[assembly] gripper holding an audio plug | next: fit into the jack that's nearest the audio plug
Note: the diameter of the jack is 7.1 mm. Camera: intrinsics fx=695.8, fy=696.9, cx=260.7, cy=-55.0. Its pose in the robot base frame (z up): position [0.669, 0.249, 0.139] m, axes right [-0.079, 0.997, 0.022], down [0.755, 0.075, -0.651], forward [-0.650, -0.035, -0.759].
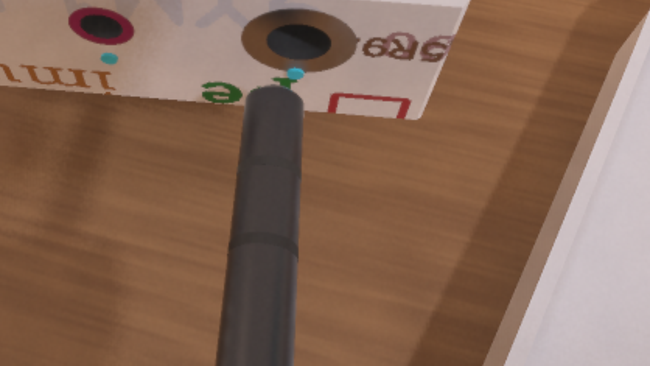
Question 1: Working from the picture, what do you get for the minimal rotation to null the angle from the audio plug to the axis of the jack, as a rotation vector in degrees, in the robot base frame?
[0, 7, 0]
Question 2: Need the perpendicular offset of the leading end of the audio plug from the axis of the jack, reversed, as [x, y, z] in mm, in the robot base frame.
[0.0, 2.2, 3.2]
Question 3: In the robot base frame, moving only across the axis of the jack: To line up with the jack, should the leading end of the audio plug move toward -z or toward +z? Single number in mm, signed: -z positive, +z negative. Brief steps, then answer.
Move to the right ≈ 2.2 mm, along [0.00, 1.00, 0.02]
Move further from the camera ≈ -3.1 mm, along [0.00, 0.02, -1.00]
z: 2.2 × 0.02 + -3.1 × -1.0 = 3.1 mm
Final answer: -3.1
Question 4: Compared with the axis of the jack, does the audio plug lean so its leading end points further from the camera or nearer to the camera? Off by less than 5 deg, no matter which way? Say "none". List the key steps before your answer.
If it were straight, the audio plug would be seen about 62° from end-on
It's seen about 54° from end-on
Its rear end leans 62 - 54 = 8° nearer to the camera, so its leading end points further from the camera
Final answer: further
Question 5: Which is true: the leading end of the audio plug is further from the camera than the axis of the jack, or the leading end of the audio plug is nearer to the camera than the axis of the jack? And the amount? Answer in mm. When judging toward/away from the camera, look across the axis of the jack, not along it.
further, 3.1 mm
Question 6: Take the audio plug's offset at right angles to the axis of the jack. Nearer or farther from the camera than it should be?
farther
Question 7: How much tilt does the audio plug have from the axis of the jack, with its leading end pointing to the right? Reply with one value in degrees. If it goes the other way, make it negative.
0
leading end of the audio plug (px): [274, 96]
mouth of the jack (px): [298, 42]
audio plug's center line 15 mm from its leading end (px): [264, 232]
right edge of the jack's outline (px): [331, 44]
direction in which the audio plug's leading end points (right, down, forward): [0.08, -0.67, 0.74]
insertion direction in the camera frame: [0.08, -0.76, 0.65]
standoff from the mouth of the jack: 5.1 mm
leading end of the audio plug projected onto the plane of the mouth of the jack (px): [278, 56]
